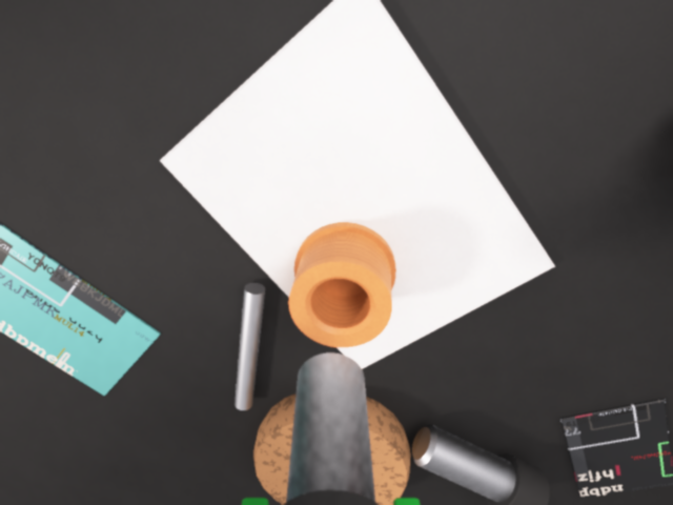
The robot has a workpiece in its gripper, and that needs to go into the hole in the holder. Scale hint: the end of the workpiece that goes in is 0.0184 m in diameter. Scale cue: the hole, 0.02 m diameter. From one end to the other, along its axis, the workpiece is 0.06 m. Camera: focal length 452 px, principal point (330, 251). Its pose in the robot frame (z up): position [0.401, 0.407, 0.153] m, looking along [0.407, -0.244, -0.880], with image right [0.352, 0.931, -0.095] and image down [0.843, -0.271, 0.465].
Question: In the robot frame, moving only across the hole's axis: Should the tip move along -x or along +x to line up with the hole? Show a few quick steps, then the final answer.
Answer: Move right ≈ 0.0 mm, along [0.45, 0.89, 0.00]
Move to the far side ≈ -3.7 mm, along [0.89, -0.45, 0.00]
x: 0.0 × 0.45 + -3.7 × 0.89 = -3.3 mm
Answer: -x
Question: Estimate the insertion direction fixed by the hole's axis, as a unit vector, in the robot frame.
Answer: [0.00, 0.00, -1.00]
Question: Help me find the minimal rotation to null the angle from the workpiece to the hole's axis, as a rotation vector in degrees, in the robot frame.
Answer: [5, -1, 0]
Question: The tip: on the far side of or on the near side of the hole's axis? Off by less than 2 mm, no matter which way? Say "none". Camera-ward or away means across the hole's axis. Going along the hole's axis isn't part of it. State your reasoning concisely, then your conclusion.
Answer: Tip at (330, 374), hole at (340, 306)
Gap along the axis ≈ 27.7 mm
Pushed straight in, it lands at (338, 315)
Its miss has a component of 9.0 px to the far side
Scale that way ≈ 2.47 px/mm
Offset = 9.0 / 2.47 = 3.6 mm
Answer: far side
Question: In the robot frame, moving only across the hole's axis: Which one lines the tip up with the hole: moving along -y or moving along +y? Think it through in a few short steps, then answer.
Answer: Move right ≈ 0.0 mm, along [0.45, 0.89, 0.00]
Move to the far side ≈ -3.7 mm, along [0.89, -0.45, 0.00]
y: 0.0 × 0.89 + -3.7 × -0.45 = 1.7 mm
Answer: +y
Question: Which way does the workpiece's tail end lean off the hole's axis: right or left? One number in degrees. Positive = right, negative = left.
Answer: 5
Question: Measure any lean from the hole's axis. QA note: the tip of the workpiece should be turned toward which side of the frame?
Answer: Right
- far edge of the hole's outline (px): (336, 330)
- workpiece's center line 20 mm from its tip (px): (330, 431)
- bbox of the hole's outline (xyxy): [310, 281, 370, 331]
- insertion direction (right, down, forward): [0.10, -0.46, 0.88]
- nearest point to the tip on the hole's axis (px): (332, 364)
